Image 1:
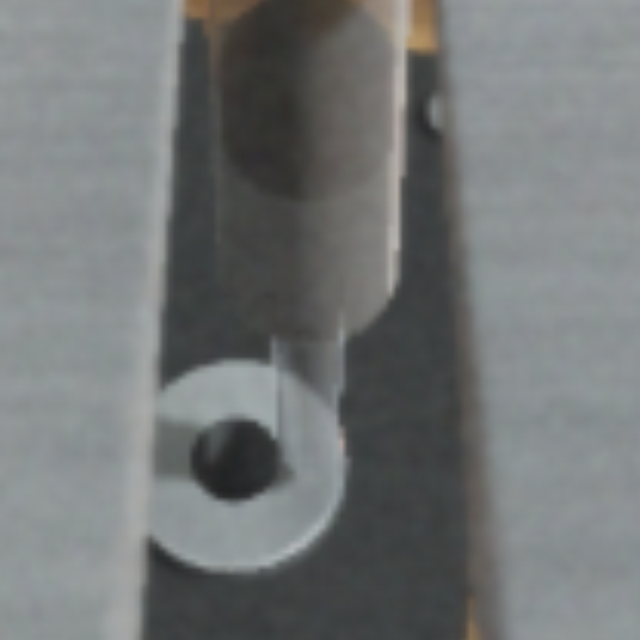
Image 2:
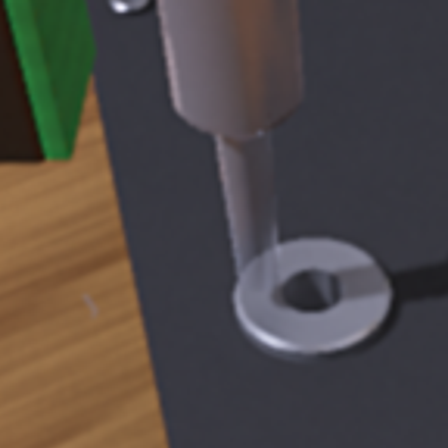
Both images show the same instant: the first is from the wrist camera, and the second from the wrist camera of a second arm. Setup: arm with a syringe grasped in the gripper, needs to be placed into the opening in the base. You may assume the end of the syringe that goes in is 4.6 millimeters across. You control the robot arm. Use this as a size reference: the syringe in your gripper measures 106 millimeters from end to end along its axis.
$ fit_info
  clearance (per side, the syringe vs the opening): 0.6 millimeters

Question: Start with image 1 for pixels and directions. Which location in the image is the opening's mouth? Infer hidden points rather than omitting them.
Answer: (235, 459)
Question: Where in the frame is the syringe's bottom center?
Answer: (307, 448)
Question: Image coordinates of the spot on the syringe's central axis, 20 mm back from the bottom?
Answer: (307, 279)
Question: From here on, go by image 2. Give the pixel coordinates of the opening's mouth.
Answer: (312, 290)
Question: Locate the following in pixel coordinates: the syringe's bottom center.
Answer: (259, 277)
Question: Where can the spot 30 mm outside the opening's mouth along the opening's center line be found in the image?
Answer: (293, 25)
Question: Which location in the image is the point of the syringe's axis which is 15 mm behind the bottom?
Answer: (245, 153)
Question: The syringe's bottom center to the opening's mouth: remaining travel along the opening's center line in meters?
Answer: 0.003 m
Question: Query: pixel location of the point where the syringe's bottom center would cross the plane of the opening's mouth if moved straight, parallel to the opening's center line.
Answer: (261, 300)
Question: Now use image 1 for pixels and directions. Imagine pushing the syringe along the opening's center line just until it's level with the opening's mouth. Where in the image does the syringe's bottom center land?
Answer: (308, 470)
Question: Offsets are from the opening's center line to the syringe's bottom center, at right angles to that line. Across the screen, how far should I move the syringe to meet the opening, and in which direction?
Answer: 5 mm to the left
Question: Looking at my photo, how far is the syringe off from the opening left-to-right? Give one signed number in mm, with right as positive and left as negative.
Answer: +5 mm
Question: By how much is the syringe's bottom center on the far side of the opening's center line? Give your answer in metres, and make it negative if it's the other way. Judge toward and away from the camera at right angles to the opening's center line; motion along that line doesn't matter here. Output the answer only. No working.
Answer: -0.001
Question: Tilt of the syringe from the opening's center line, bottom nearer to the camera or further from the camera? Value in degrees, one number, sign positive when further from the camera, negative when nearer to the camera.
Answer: -1
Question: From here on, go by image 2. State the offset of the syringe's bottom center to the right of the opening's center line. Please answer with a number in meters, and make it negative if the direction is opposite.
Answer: -0.005
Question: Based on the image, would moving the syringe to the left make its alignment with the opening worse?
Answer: Yes
